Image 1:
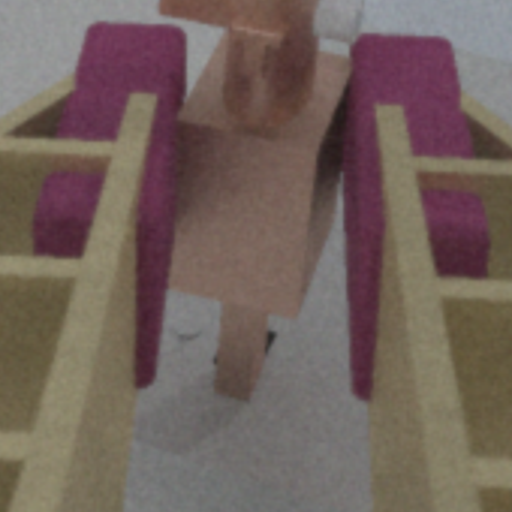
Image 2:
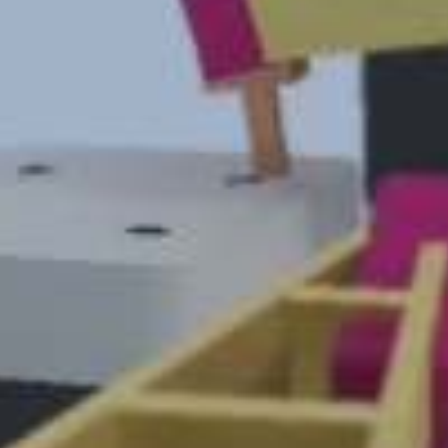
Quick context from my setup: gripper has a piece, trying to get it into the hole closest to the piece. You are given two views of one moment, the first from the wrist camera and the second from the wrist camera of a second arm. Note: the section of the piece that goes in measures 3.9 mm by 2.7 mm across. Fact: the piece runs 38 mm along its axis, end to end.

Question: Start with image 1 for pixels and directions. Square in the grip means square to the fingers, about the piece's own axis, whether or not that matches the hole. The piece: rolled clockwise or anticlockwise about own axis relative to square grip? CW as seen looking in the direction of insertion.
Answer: Clockwise
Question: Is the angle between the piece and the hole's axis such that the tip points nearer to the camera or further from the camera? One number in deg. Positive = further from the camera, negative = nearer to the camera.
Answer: -7
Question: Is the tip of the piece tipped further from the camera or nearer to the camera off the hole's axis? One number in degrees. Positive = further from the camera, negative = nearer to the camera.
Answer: -7
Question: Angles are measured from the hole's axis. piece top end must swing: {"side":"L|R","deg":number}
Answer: {"side":"L","deg":3}
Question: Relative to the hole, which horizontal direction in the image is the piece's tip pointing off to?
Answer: Left
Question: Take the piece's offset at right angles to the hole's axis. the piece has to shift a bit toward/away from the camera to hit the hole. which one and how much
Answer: away, 3.5 mm
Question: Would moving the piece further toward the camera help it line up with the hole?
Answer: No
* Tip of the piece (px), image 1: (238, 380)
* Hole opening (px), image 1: (245, 347)
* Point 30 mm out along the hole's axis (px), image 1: (257, 27)
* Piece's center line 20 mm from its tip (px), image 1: (261, 154)
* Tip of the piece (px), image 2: (273, 176)
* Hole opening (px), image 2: (245, 179)
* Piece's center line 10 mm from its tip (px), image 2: (260, 98)
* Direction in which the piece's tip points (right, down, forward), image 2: [0.14, 0.97, 0.19]
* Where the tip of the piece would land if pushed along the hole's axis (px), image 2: (273, 179)
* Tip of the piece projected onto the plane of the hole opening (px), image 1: (238, 384)
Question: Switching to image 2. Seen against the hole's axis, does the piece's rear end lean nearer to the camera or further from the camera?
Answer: Further
